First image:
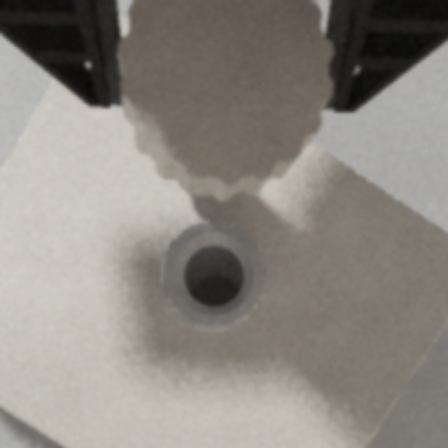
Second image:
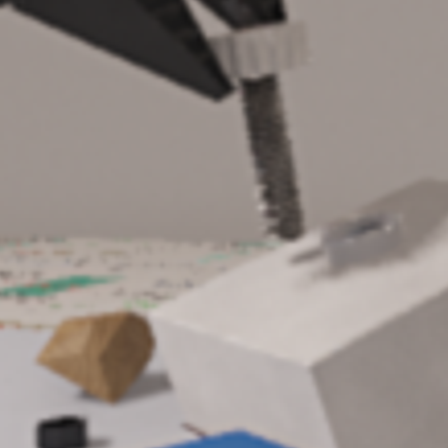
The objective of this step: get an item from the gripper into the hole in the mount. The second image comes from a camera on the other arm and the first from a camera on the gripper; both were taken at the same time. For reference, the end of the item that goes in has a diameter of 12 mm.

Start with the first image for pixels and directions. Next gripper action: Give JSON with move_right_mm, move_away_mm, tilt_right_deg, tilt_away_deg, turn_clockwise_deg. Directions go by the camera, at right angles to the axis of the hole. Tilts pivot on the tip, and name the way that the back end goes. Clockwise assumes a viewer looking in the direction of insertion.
{"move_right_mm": 0.7, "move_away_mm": -21.0, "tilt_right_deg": -5, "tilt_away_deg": 7, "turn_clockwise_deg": 0}
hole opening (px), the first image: [213, 274]
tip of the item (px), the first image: [200, 167]
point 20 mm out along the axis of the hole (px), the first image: [211, 249]
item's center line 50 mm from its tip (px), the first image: [223, 83]
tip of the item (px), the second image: [285, 239]
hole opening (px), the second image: [359, 226]
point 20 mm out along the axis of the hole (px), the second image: [336, 154]
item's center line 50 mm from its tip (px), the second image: [253, 53]
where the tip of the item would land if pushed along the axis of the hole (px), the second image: [286, 242]
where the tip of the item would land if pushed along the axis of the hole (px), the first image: [200, 168]
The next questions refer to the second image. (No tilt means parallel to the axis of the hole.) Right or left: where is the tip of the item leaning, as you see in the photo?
left
